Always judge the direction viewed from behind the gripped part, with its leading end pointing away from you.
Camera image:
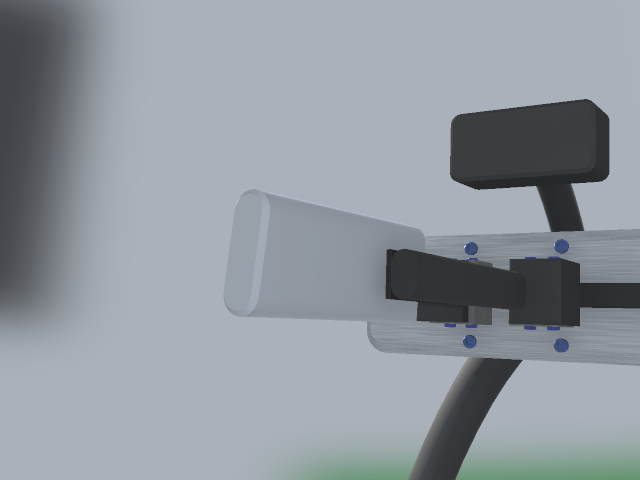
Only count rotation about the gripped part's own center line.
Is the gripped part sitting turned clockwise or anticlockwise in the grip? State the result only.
anticlockwise
